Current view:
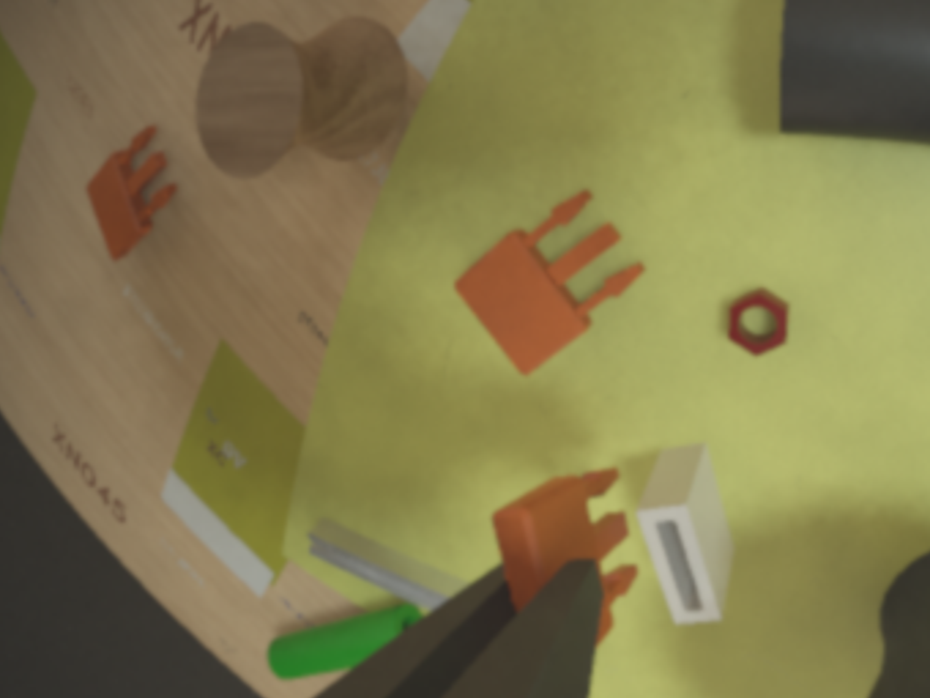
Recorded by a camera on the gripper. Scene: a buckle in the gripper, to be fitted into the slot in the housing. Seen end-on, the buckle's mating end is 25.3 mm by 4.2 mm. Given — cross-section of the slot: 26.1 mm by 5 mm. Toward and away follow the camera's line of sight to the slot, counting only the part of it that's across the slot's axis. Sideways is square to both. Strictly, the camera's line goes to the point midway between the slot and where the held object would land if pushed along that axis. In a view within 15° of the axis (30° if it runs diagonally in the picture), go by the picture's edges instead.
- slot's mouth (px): [680, 568]
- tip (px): [619, 522]
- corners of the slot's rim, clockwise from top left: [654, 522], [675, 519], [704, 610], [684, 612]
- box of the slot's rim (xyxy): [654, 519, 704, 612]
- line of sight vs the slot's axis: 39°
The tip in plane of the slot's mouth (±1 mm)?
no
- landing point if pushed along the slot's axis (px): [631, 494]
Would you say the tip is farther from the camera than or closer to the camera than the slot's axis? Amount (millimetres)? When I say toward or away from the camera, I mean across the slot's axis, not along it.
14.5 mm closer
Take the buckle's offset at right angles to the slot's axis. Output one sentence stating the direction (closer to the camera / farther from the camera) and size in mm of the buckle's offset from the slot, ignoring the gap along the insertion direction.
The buckle is 14.5 mm closer to the camera.
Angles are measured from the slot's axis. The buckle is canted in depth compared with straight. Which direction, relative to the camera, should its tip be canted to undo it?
Toward the camera
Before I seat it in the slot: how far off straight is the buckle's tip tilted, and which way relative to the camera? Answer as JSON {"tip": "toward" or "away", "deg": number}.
{"tip": "away", "deg": 13}
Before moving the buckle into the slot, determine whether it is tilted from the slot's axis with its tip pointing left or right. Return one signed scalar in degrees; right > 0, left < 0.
11
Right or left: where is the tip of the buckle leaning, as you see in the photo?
right
